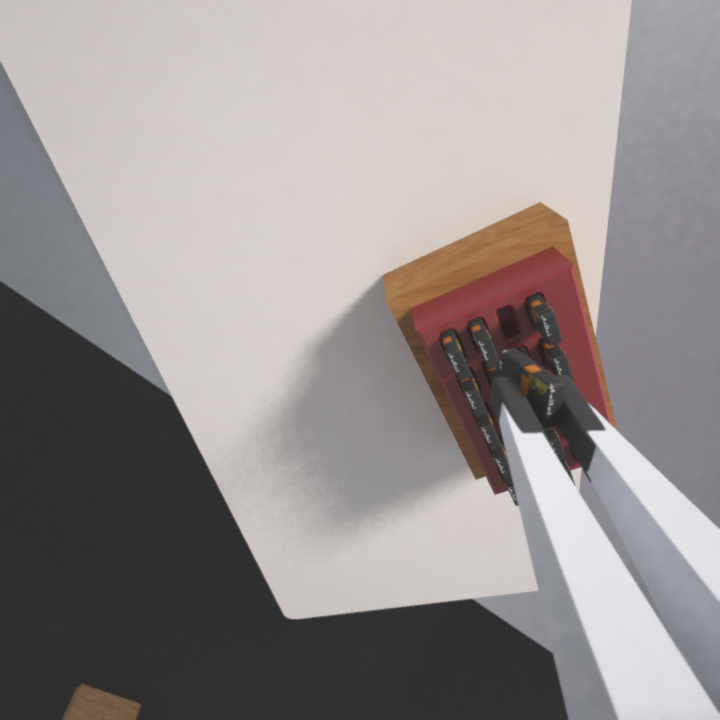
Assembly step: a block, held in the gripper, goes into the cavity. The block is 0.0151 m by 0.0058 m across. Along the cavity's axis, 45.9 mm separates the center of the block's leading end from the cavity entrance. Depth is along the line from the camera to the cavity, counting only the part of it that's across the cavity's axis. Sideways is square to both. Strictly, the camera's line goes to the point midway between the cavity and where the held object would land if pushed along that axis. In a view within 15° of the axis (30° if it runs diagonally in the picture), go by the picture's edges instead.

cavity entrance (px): (508, 323)
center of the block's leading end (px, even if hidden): (505, 368)
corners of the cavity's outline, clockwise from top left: (495, 312), (510, 305), (520, 335), (506, 341)
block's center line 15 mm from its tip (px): (532, 390)
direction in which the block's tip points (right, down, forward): [-0.27, -0.42, 0.87]
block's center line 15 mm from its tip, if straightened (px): (519, 395)
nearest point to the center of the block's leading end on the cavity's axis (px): (548, 386)
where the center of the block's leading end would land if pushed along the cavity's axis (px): (473, 308)
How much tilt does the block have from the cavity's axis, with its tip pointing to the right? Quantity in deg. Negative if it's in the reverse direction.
-15.9
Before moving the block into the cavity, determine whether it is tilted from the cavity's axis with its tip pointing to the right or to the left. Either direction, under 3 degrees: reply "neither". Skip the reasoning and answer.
left
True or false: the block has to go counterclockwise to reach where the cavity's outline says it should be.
True.
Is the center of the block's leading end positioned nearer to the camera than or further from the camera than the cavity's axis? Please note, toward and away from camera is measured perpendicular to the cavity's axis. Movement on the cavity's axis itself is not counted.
nearer
